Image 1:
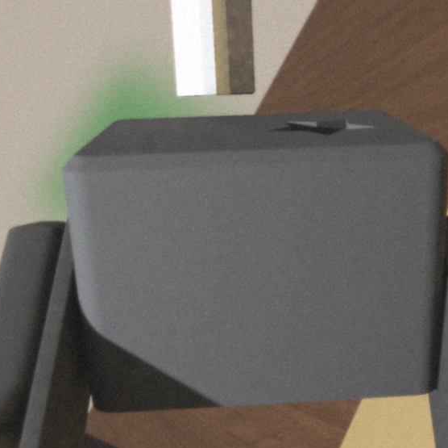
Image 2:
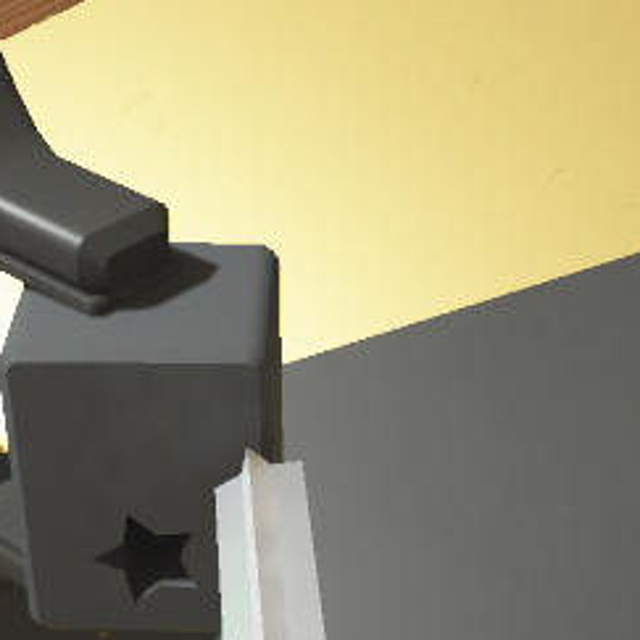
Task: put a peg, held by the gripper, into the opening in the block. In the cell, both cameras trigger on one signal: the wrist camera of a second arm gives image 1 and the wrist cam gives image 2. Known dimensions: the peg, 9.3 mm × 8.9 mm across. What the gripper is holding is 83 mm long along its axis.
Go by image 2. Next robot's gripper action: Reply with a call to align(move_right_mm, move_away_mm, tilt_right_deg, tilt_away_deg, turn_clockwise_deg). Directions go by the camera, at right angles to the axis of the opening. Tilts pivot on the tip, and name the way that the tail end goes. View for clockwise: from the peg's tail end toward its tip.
align(-10.8, 12.8, -5, 1, 0)
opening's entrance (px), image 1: [320, 126]
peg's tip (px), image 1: [217, 95]
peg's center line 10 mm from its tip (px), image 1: [212, 10]
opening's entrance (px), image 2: [149, 560]
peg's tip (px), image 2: [263, 485]
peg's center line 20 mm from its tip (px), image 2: [274, 601]
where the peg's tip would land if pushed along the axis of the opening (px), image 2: [264, 472]
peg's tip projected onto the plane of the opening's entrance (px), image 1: [218, 115]
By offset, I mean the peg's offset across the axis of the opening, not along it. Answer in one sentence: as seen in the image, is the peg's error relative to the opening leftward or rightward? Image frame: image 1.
Its error is leftward.
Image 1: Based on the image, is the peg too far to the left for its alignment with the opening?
Yes
